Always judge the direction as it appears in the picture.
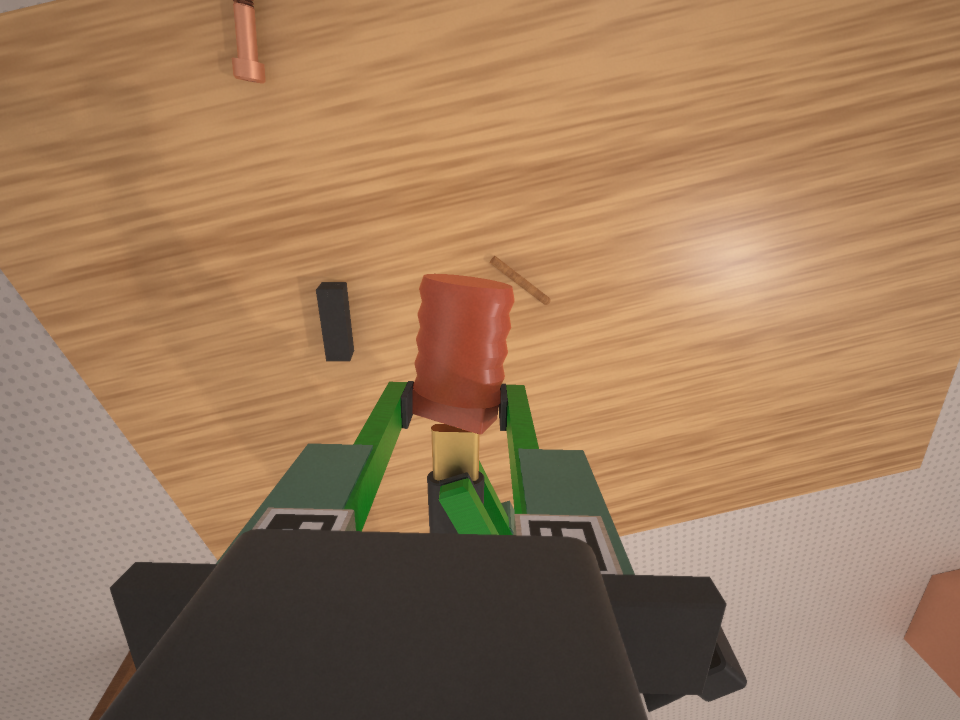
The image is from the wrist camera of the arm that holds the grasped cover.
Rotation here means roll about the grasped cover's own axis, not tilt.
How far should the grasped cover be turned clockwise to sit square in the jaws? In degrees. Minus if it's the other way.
-23
